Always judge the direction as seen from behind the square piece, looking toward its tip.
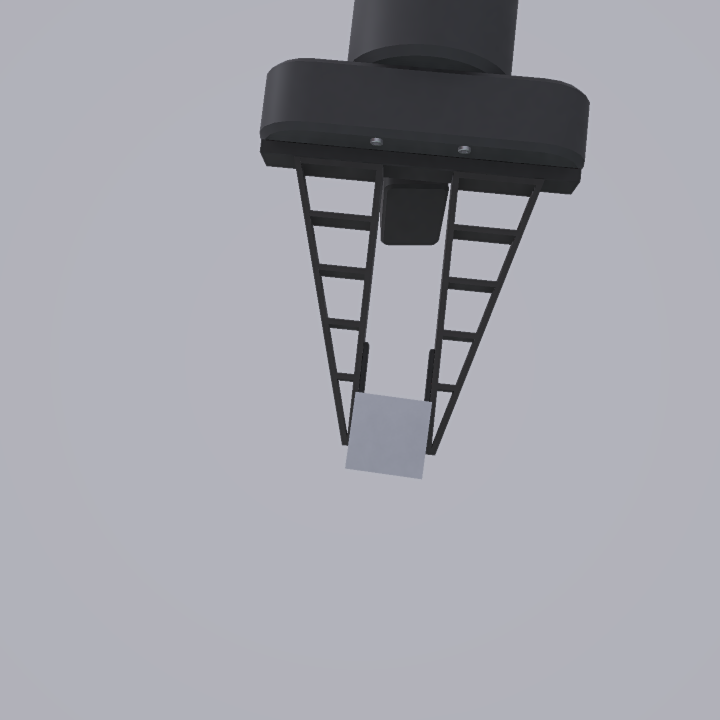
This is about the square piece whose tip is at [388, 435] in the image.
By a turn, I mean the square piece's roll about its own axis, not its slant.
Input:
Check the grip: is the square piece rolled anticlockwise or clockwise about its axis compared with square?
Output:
Anticlockwise
